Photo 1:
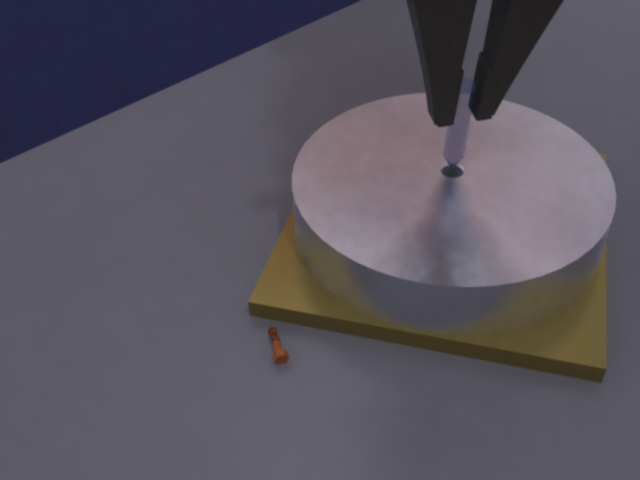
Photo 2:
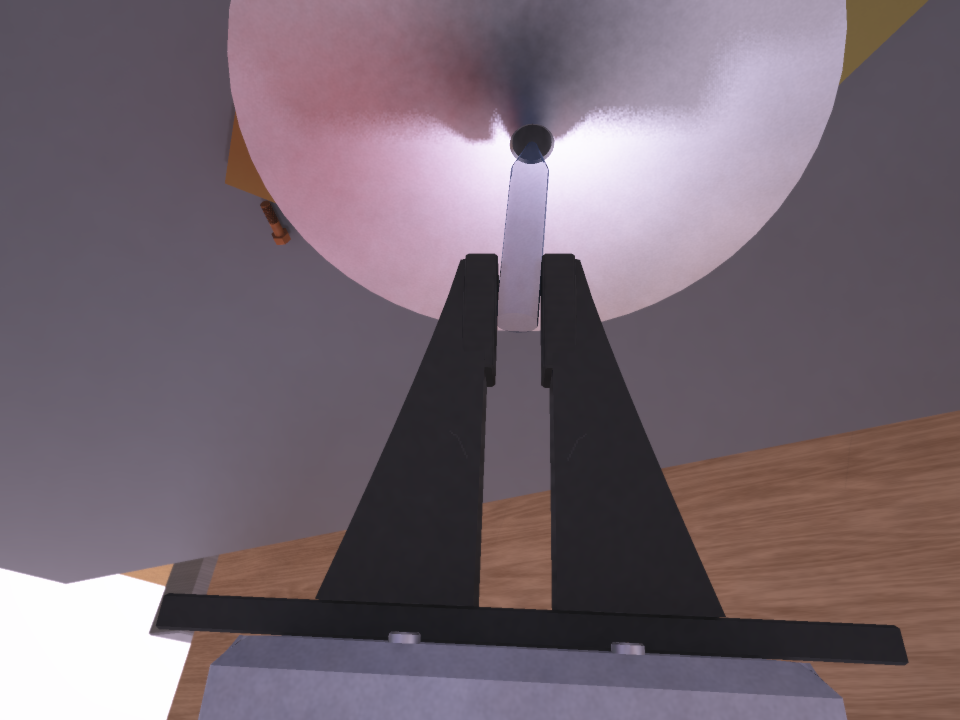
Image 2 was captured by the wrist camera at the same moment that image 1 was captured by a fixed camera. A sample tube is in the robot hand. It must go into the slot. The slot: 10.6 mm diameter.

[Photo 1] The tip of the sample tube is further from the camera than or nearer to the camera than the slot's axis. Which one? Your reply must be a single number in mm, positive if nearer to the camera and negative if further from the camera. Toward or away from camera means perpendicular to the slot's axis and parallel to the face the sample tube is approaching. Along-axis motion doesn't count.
-1.0
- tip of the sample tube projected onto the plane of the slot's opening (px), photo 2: [532, 140]
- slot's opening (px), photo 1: [452, 170]
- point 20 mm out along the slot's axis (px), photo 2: [532, 191]
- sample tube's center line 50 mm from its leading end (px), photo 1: [463, 90]
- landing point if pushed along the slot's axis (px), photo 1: [451, 169]
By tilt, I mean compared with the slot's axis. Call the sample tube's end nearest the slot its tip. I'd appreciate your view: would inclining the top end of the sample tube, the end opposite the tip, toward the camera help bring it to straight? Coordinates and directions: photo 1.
No
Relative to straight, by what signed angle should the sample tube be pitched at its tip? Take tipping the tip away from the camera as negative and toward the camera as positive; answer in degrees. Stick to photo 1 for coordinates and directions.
+13°
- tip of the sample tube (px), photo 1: [451, 165]
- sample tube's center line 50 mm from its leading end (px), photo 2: [517, 311]
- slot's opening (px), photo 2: [531, 144]
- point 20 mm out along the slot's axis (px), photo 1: [455, 136]
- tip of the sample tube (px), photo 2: [532, 145]
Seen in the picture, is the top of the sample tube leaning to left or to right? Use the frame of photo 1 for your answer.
right
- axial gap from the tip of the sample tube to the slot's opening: 2.0 mm
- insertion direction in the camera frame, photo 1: [0.03, 0.75, 0.66]
